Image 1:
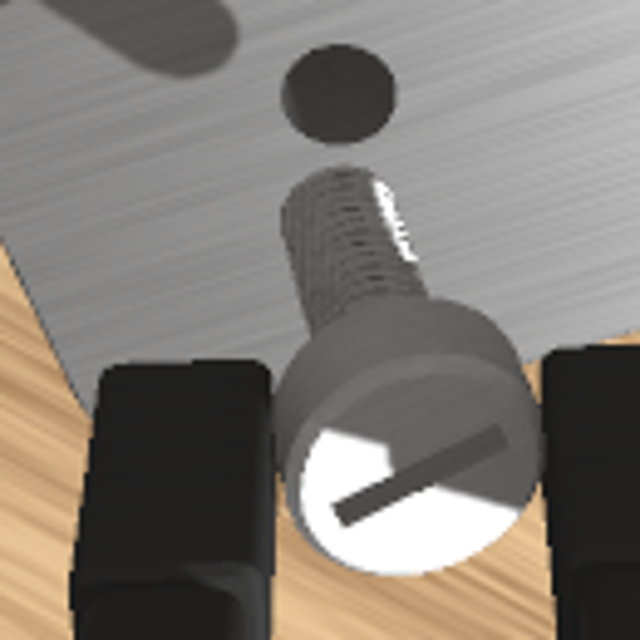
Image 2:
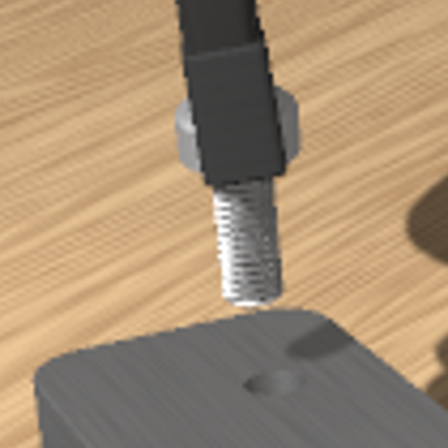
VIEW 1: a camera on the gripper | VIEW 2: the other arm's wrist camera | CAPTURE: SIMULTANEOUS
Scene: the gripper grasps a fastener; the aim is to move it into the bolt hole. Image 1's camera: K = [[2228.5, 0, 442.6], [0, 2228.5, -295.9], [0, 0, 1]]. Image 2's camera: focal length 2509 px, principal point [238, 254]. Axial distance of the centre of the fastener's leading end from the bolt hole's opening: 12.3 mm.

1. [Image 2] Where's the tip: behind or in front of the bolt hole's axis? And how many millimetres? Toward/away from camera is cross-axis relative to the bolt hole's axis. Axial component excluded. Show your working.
Image 2: tip at [253, 293], bolt hole at [275, 382]
Image 1: tip at [336, 213], bolt hole at [339, 95]
Let g be the gap along the axis, d the offset away from image 2's camera, and s the offset to the right in image 2
s ≈ -1.7 mm
In image 2 it looks 11.5 mm out along the axis: 0.93 g + 0.36 d = 11.5
In image 1 it looks -0.1 mm across the axis (right is positive): -1.0 d - 0.02 s = -0.1
Solving: g = 12.3 mm, d = 0.1 mm
=> behind, 0.1 mm
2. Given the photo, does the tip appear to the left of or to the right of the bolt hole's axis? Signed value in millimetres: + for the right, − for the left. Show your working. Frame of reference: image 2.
Tip at [253, 293], bolt hole at [275, 382]
Gap along the axis ≈ 12.3 mm
Pushed straight in, it lands at [262, 383]
Its miss has a component of 13.2 px to the left
Scale that way ≈ 7.76 px/mm
Offset = 13.2 / 7.76 = 1.7 mm
=> -1.7
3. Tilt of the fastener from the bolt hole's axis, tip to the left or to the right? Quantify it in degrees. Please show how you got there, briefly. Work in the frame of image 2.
Tip at [253, 293]
10 mm back along its center line: [246, 223]
If it were straight, that would be at [245, 217]
The difference has a component of 0.5 px to the right
At about 7.95 px/mm, that's 0.5 / 7.95 = 0.1 mm
Its rear end leans asin(0.1 / 10) = 1° that way, so its tip points to the left
=> left, 1°
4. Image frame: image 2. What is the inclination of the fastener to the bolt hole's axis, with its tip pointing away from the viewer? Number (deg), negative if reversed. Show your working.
If it were straight, the fastener would be seen about 71° from end-on
It's seen about 60° from end-on
Its rear end leans 71 - 60 = 11° toward the viewer, so its tip points away from the viewer
=> 11
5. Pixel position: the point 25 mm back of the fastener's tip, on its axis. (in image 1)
[415, 458]
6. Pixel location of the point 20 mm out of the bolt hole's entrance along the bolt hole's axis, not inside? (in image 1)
[337, 260]
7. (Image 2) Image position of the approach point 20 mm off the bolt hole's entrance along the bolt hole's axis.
[261, 234]
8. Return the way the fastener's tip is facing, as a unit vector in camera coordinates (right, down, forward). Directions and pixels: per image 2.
[0.09, 0.87, 0.48]
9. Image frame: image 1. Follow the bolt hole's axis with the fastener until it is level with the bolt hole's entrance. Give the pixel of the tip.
[337, 115]
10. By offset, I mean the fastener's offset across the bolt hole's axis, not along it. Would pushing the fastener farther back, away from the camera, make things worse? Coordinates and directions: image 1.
Yes
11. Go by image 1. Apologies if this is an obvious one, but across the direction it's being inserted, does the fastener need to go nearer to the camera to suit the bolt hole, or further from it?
nearer
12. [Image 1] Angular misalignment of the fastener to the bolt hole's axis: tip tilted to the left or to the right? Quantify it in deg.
left, 11°
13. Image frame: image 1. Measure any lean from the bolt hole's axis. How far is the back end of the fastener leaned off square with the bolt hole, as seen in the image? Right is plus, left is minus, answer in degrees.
11°
